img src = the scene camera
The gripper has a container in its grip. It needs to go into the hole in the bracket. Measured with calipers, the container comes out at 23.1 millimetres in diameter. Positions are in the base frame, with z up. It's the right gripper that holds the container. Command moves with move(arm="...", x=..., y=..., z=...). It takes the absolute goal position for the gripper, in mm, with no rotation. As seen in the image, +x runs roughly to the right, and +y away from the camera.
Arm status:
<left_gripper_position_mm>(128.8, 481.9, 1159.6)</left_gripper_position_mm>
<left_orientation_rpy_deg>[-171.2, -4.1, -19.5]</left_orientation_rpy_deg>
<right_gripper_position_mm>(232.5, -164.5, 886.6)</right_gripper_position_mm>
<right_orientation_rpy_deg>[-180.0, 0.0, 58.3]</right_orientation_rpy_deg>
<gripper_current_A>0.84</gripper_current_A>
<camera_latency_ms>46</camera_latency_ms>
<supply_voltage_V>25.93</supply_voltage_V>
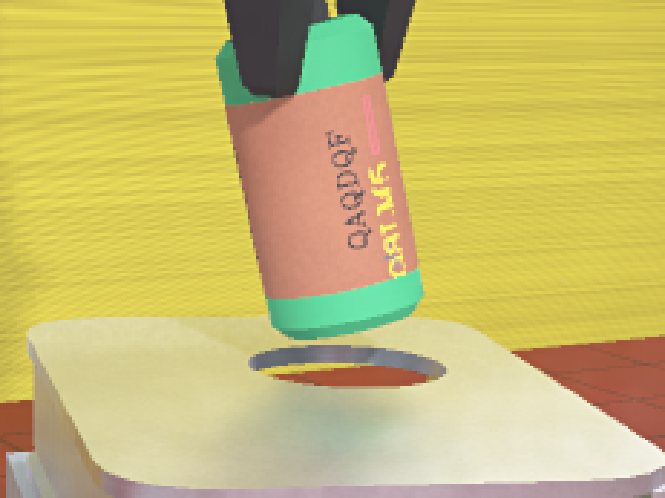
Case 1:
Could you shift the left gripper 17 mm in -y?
move(arm="left", x=128.8, y=464.9, z=1159.6)
